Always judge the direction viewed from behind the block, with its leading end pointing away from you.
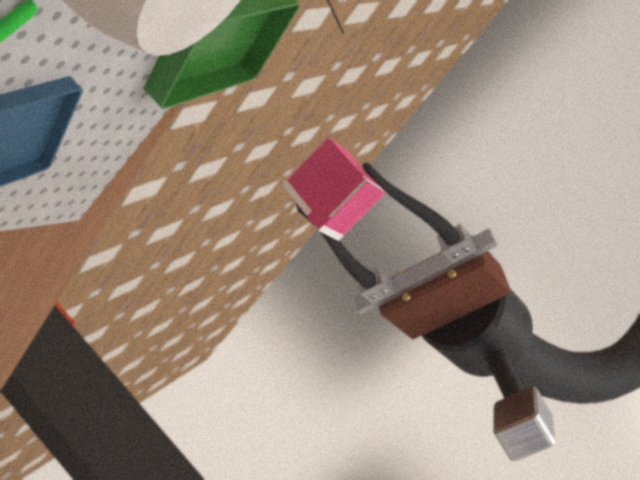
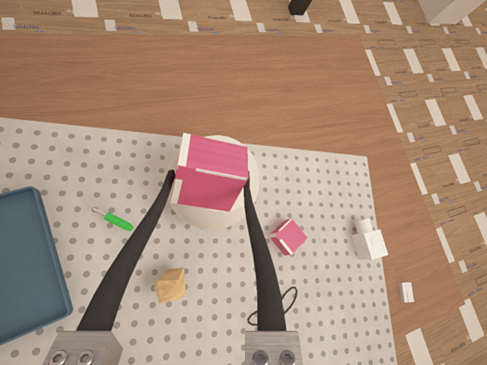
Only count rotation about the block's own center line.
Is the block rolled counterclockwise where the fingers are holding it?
No
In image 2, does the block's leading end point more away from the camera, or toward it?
Away
